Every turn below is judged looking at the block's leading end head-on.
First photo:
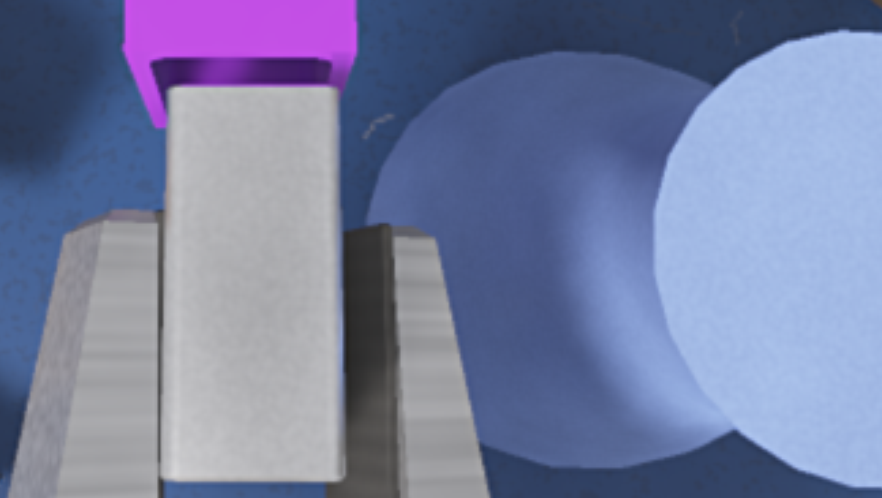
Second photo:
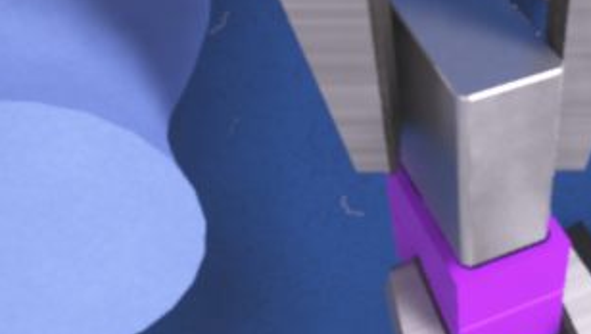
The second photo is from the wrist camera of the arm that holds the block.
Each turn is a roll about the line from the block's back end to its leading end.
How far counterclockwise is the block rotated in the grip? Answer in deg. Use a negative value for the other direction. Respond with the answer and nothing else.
-25.0
